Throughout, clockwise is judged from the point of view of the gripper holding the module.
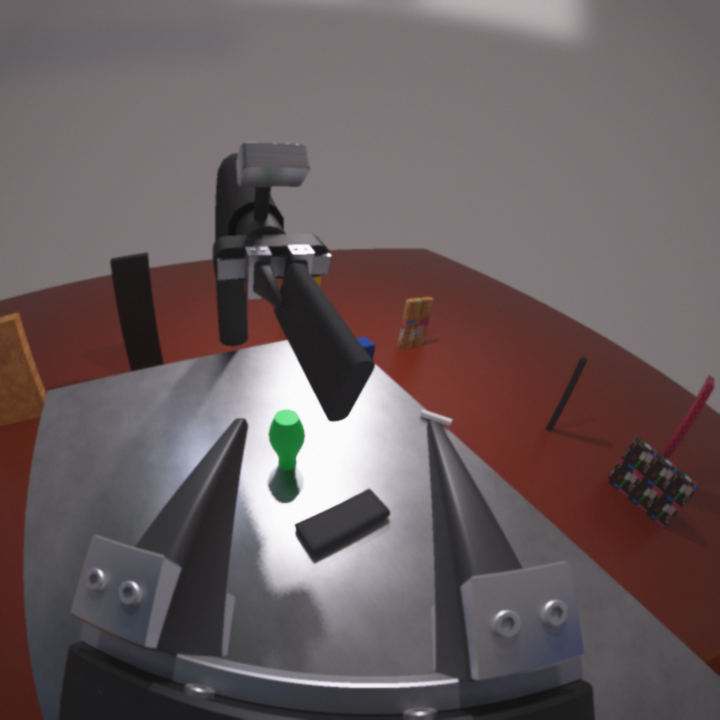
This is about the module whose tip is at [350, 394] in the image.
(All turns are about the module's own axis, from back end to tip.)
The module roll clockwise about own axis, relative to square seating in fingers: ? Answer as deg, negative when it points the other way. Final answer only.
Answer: -12

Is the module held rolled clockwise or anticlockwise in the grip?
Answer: anticlockwise
